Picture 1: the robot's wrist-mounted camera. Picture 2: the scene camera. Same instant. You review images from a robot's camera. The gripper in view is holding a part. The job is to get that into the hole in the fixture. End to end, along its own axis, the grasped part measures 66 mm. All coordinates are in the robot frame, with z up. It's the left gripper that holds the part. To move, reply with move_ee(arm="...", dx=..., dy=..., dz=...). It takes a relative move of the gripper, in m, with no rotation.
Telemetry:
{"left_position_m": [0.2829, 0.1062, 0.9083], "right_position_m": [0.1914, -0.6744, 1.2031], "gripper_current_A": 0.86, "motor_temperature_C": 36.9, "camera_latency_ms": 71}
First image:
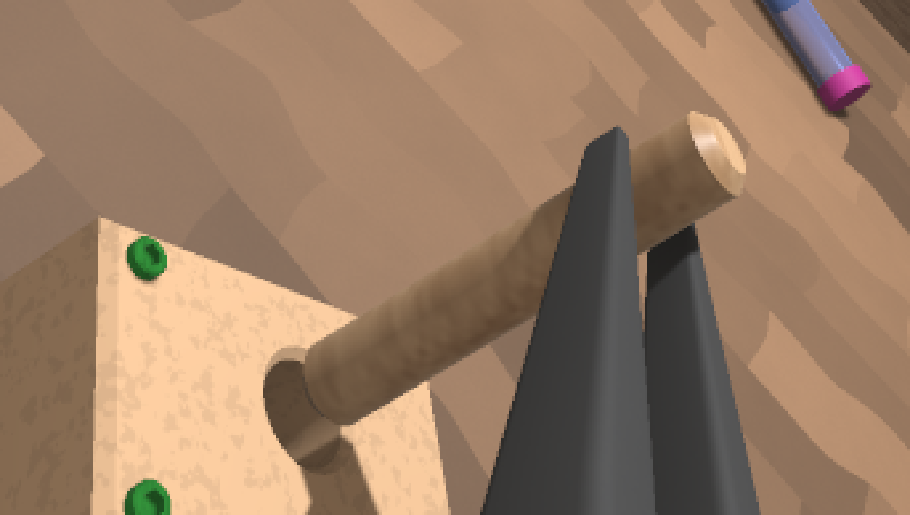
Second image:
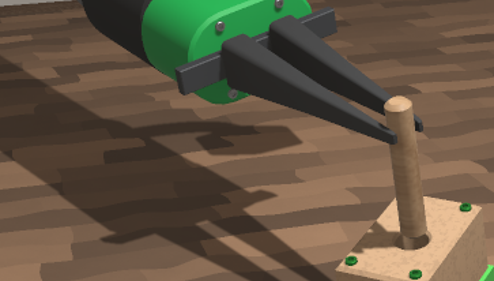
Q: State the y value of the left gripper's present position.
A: 0.1062
